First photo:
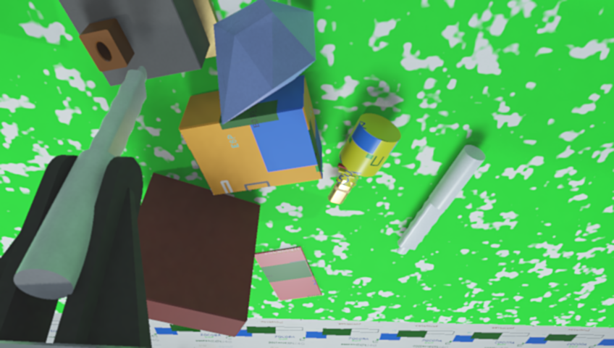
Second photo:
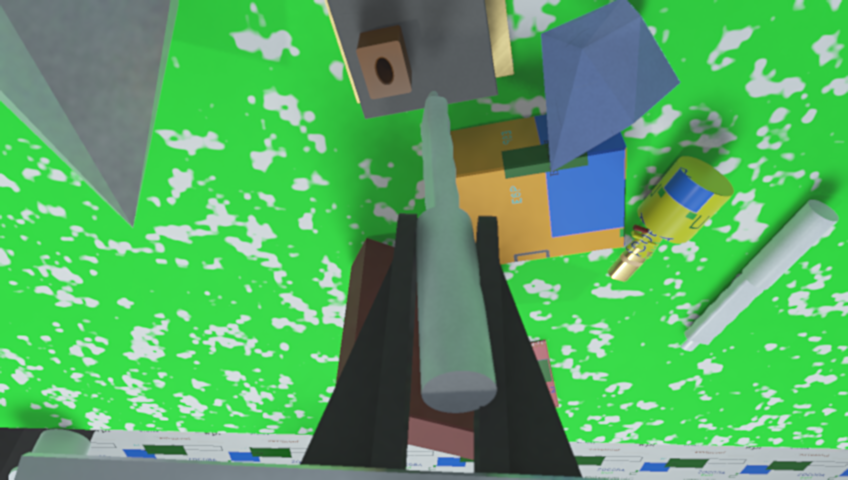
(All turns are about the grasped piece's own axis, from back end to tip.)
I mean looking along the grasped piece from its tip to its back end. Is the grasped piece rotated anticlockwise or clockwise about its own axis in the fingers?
anticlockwise
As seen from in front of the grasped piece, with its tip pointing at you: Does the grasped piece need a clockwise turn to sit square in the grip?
yes
